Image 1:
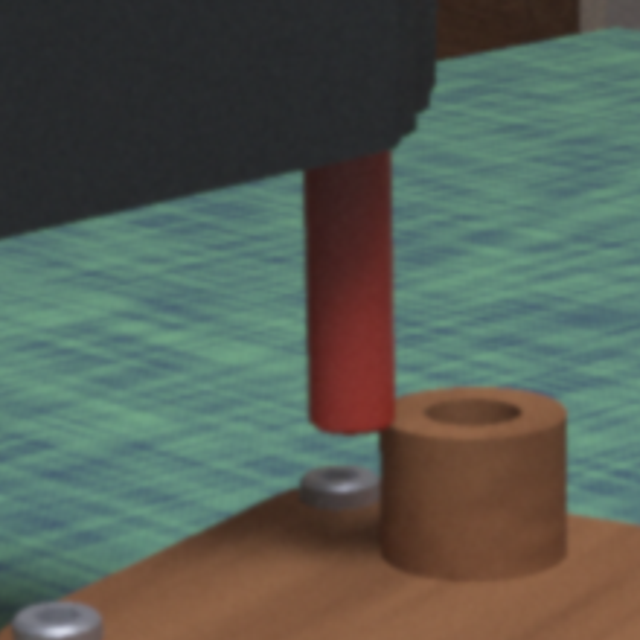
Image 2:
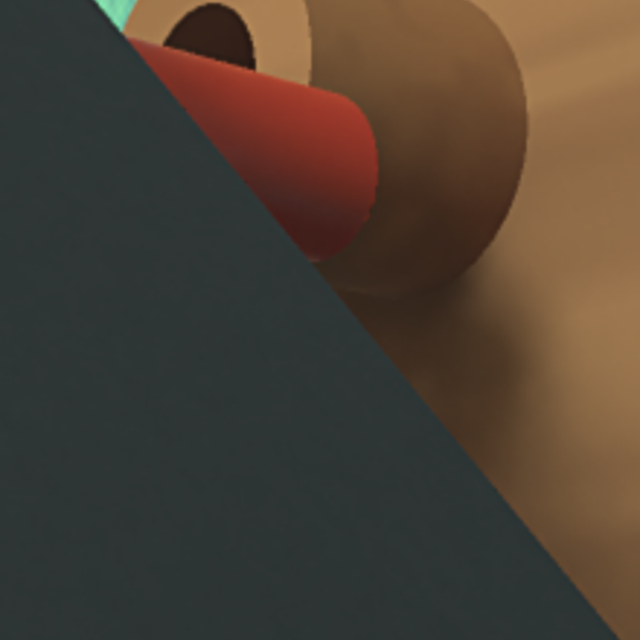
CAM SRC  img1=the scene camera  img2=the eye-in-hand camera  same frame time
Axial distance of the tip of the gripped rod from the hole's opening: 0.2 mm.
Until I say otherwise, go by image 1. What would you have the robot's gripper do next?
Shift the gripped rod 10 mm right and 4 mm away from the camera. Then slide it straight in.
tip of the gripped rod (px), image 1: [352, 425]
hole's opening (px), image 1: [472, 412]
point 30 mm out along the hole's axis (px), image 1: [469, 43]
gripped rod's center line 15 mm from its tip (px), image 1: [348, 241]
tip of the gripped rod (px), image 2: [326, 179]
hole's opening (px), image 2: [199, 85]
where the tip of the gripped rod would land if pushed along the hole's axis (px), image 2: [329, 179]
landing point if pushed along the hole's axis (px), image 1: [352, 427]
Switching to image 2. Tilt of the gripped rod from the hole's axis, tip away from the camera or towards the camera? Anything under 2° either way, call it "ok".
ok
